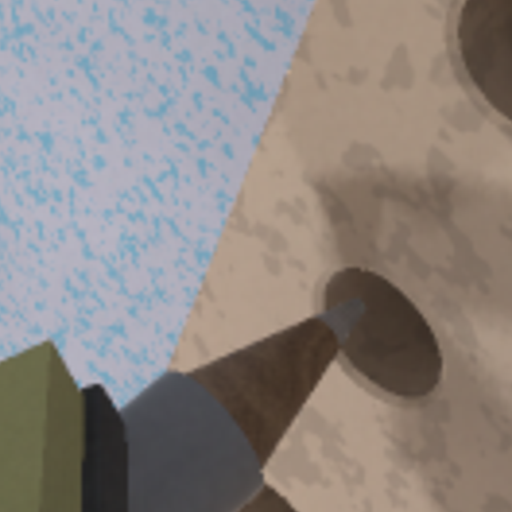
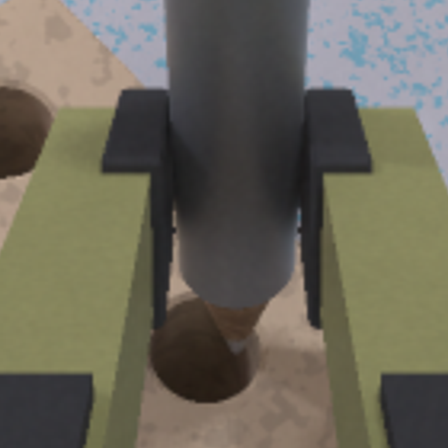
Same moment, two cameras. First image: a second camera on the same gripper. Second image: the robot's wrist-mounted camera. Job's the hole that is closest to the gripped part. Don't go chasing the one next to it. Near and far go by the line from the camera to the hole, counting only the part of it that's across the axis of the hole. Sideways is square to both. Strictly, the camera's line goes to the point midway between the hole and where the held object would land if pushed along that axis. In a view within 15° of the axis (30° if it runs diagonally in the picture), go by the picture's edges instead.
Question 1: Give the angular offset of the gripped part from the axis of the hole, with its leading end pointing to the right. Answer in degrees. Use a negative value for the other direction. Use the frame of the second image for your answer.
9

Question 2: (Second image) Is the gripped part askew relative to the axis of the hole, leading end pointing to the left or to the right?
right

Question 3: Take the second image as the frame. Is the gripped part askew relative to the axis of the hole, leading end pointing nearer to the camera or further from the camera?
nearer

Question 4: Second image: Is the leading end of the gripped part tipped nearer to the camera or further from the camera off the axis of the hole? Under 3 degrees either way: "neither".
nearer

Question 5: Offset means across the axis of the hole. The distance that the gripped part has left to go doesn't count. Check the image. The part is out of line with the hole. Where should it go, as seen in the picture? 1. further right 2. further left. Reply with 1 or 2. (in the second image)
2

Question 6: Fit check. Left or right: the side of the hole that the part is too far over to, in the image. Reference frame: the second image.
Right
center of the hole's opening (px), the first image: [375, 337]
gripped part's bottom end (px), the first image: [360, 303]
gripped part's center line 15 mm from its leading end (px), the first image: [243, 404]
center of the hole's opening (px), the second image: [205, 347]
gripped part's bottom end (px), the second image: [236, 348]
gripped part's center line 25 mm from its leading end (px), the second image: [236, 225]
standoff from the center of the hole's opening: 0.3 mm
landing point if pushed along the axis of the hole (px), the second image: [236, 349]
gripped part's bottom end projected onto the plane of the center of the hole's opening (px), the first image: [362, 301]
